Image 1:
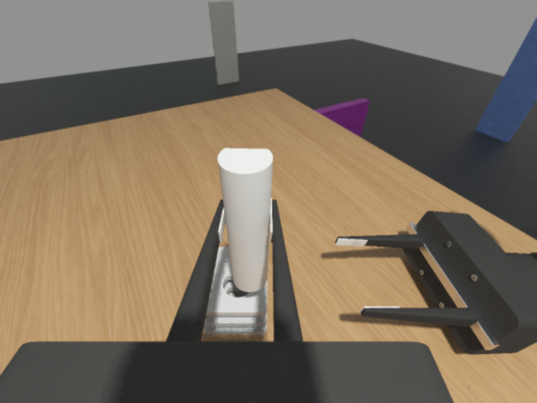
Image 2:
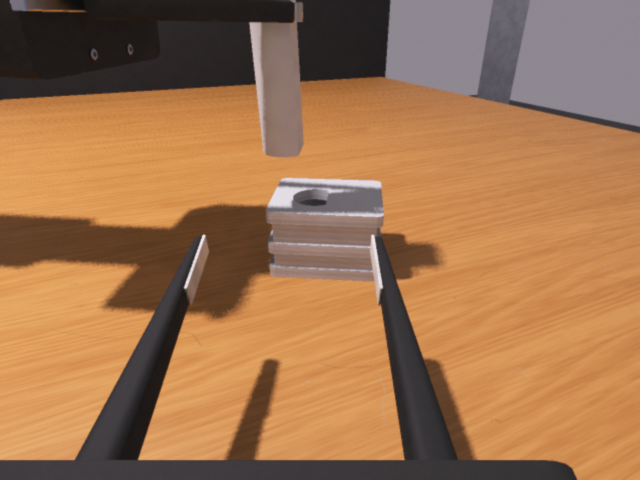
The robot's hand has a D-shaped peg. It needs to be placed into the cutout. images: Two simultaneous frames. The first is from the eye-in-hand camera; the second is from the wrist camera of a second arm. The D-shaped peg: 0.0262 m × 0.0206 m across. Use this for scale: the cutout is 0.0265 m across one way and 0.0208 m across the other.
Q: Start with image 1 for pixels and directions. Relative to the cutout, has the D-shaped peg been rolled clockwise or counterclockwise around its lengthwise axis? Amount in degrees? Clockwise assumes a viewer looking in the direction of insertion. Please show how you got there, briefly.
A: Across its tip, its midline runs from (232, 275) to (267, 276)
Matched to the cutout, that would run from (232, 275) to (267, 276)
So it's rolled about 0°
Final answer: 0°
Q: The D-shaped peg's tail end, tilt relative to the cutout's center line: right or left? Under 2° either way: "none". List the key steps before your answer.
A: Tip at (250, 275)
50 mm back along its center line: (248, 232)
If it were straight, that would be at (246, 230)
The difference has a component of 1.5 px right
At about 1.61 px/mm, that's 1.5 / 1.61 = 0.9 mm
Its tail end leans asin(0.9 / 50) = 1° that way, so its tip points left
Final answer: none
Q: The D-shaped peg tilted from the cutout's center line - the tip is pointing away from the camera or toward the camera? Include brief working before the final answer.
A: If it were straight, the D-shaped peg would be seen about 33° from end-on
It's seen about 31° from end-on
Its tail end leans 33 - 31 = 2° toward the camera, so its tip points away from the camera
Final answer: away
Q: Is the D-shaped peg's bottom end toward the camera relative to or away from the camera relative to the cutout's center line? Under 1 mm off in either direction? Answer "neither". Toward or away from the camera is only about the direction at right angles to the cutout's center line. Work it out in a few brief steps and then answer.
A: Image 1: tip at (250, 275), cutout at (238, 283)
Image 2: tip at (287, 149), cutout at (314, 197)
Let g be the gap along the axis, d the offset away from image 1's camera, and s the offset to the right in image 1
s ≈ 10.0 mm
In image 1 it looks 4.0 mm out along the axis: 0.53 g + 0.85 d - 0.03 s = 4.0
In image 2 it looks 25.5 mm out along the axis: 0.93 g + 0.02 d - 0.38 s = 25.5
Solving: g = 31.8 mm, d = -14.8 mm
Final answer: toward
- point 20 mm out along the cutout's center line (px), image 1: (236, 270)
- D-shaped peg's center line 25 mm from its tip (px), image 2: (283, 102)
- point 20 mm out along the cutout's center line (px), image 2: (314, 164)
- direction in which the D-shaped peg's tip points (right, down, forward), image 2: [0.04, 0.87, 0.49]
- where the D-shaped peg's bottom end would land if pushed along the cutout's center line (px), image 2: (289, 204)
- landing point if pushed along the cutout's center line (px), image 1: (252, 297)
